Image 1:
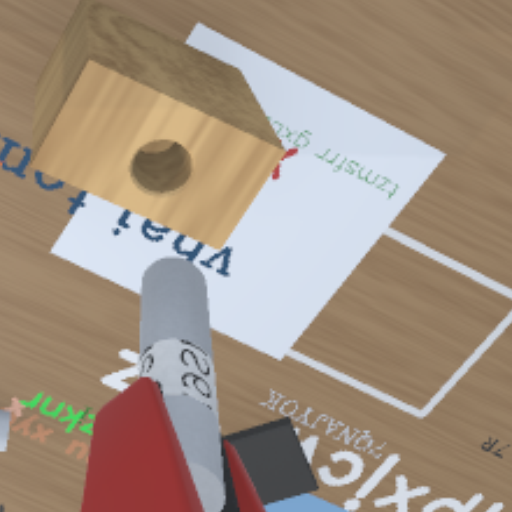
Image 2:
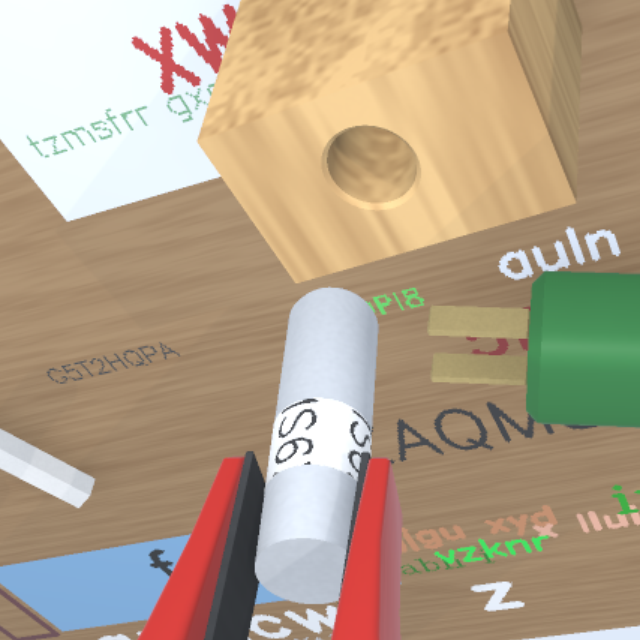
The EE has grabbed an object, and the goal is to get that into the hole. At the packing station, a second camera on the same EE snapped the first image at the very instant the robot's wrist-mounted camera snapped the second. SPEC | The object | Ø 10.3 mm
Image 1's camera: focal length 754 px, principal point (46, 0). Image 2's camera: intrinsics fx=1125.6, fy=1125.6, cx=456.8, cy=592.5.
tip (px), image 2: (334, 320)
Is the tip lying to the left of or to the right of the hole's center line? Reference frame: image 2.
left
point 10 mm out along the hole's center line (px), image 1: (169, 196)
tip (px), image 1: (173, 280)
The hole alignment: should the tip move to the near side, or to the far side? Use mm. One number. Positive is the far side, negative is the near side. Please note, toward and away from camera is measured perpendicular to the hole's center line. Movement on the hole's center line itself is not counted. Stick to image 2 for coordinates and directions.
+3
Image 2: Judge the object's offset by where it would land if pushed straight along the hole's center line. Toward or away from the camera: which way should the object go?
Away from the camera
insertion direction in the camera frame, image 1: [0.02, -0.31, 0.95]
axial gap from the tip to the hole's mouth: 31 mm
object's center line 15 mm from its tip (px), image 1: (175, 350)
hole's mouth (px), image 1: (162, 168)
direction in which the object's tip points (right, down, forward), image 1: [0.14, -0.31, 0.94]
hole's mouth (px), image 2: (371, 169)
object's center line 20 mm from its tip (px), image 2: (321, 444)
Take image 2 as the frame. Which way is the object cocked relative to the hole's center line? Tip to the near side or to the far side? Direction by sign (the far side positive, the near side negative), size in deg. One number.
+6
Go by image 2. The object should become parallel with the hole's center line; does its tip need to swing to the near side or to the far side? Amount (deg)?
6° to the near side
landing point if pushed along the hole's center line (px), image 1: (152, 178)
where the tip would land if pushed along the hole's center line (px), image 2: (366, 148)
